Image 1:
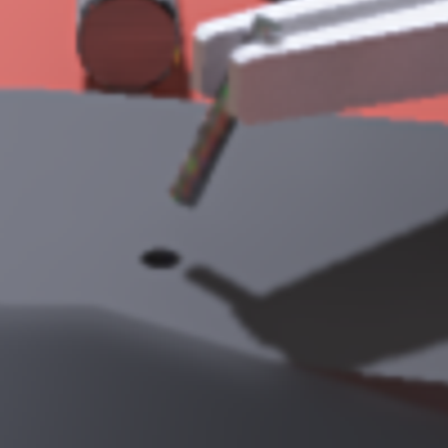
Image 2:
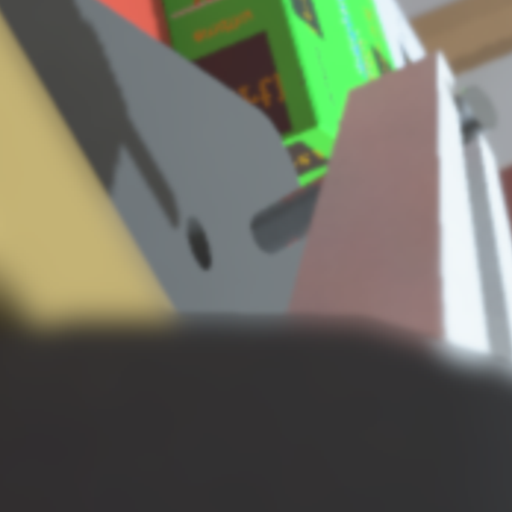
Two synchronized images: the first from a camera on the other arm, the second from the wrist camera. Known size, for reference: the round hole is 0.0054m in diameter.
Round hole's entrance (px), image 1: (160, 259)
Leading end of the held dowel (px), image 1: (183, 197)
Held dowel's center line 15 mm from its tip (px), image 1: (231, 99)
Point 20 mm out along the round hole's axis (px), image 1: (163, 109)
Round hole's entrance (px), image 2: (199, 243)
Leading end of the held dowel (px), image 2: (266, 232)
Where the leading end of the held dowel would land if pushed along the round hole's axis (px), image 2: (193, 262)
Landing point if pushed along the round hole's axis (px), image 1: (182, 252)

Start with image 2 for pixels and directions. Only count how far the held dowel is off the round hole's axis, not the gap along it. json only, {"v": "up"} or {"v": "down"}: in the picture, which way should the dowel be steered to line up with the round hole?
{"v": "up"}

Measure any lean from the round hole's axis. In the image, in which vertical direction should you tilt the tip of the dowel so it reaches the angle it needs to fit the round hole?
Up

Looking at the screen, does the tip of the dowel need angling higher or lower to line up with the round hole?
Higher

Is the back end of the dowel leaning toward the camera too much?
Yes

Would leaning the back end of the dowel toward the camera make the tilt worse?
Yes

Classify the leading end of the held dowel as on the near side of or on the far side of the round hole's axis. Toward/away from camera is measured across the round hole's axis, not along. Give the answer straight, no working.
Near side

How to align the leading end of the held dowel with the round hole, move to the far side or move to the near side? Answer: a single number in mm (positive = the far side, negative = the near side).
3.0

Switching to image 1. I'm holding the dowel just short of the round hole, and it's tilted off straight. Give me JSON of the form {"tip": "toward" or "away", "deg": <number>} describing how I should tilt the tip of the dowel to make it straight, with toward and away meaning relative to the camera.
{"tip": "toward", "deg": 4}
